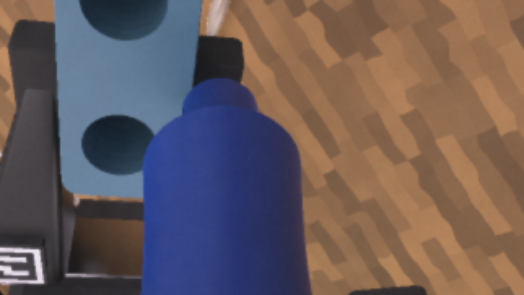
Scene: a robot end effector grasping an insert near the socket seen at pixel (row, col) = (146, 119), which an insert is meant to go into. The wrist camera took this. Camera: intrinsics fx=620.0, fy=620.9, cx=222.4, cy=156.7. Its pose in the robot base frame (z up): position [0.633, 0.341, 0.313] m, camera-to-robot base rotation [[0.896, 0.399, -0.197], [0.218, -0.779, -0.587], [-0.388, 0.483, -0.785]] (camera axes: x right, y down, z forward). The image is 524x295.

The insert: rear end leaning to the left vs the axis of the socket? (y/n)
yes

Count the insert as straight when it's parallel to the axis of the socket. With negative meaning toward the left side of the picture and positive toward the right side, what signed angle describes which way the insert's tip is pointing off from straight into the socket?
+2°

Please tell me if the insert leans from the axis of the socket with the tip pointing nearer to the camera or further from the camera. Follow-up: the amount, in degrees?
1 deg nearer

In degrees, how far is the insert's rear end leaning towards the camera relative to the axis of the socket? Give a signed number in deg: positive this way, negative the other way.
-1

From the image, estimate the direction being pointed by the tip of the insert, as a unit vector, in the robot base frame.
[-0.42, 0.02, -0.91]

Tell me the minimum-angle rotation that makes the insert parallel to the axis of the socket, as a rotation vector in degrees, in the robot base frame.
[-1, 2, 1]

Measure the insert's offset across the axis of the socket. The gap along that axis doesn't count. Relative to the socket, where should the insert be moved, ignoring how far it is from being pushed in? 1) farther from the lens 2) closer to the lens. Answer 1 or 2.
1

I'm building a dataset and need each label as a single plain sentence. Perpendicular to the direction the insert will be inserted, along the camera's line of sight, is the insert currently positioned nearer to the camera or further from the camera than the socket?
It is positioned nearer to the camera.

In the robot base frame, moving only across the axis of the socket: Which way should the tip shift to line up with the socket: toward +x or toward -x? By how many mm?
16 mm -x

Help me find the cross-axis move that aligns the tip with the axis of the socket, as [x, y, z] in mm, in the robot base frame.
[-16.1, -12.9, 8.1]

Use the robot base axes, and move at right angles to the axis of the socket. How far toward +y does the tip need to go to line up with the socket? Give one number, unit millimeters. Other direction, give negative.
-13

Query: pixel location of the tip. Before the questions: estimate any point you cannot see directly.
[219, 108]

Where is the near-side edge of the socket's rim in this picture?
[118, 114]

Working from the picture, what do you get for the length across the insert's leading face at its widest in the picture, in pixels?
71

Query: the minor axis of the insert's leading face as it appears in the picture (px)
59

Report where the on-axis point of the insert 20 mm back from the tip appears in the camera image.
[222, 174]

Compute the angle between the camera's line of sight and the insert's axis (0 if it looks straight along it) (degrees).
34

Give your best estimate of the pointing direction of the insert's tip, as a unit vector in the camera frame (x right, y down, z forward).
[-0.02, -0.62, 0.78]

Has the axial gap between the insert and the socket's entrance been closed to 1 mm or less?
yes

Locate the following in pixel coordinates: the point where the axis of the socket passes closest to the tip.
[119, 147]

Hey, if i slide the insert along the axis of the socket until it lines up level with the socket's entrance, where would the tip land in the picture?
[219, 107]
